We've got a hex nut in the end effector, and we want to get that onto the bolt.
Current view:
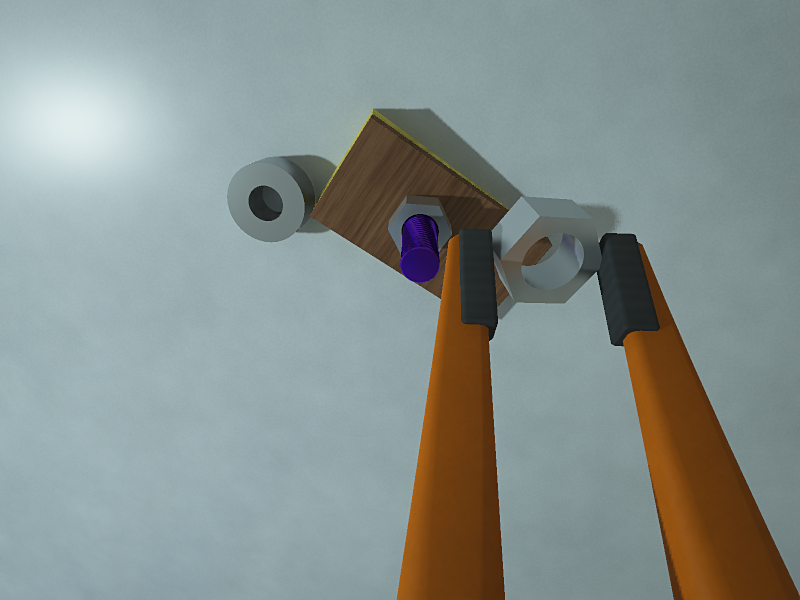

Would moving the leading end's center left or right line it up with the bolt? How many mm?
left, 28.7 mm
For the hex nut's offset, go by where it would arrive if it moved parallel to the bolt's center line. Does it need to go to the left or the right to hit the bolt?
left
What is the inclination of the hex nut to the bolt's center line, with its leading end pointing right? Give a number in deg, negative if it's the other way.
-9
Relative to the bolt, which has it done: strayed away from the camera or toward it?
toward
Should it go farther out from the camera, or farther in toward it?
Farther out from the camera, 14.9 mm.
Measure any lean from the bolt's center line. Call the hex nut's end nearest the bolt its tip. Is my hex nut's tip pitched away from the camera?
No.
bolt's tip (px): (419, 265)
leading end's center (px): (534, 239)
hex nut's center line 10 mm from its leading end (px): (552, 262)
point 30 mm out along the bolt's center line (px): (419, 316)
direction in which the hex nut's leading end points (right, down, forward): [-0.15, -0.54, 0.83]
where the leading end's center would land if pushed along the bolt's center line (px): (509, 194)
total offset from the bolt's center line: 32.4 mm
